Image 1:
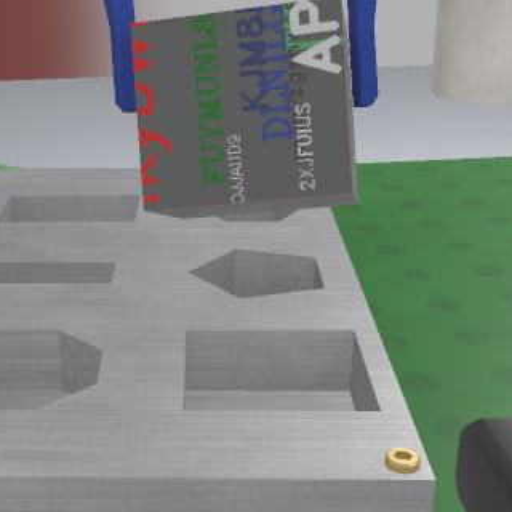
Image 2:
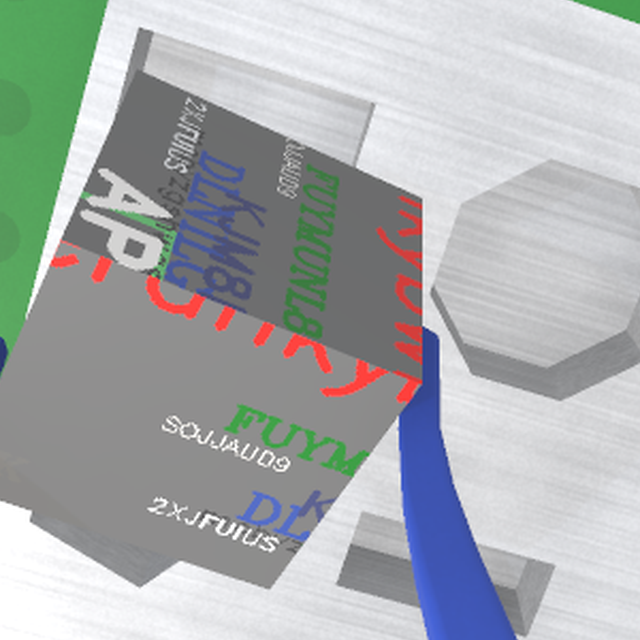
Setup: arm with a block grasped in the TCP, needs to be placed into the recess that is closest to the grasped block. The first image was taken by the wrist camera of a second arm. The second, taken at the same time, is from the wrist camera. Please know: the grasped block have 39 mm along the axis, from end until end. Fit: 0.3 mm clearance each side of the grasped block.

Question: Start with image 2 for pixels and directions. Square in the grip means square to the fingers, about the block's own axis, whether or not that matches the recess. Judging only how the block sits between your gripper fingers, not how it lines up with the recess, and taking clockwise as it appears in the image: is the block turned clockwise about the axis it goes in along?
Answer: Yes
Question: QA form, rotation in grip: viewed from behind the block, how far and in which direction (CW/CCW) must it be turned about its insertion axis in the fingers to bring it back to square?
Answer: 30° CCW
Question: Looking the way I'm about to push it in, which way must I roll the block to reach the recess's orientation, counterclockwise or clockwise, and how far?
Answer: Counterclockwise, 10°.
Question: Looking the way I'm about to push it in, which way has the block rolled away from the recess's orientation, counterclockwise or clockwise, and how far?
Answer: Clockwise, 10°.
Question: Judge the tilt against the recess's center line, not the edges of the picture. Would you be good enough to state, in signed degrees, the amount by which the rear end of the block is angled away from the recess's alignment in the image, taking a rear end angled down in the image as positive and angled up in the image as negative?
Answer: +21°
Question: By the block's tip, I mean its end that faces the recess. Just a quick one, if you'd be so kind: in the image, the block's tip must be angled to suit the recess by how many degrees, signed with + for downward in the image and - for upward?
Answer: +21°
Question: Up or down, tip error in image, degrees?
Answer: Up 21°
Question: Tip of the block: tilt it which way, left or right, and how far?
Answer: 3° to the left
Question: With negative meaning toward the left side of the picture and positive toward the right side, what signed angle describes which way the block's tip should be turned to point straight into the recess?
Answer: -3°
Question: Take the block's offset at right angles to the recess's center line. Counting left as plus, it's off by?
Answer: -4.7 mm
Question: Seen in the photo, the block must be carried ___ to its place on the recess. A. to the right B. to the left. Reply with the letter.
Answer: B
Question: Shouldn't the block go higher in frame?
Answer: Yes
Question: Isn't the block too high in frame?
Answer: No
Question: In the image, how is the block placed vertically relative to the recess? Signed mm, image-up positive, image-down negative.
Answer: -1.7 mm
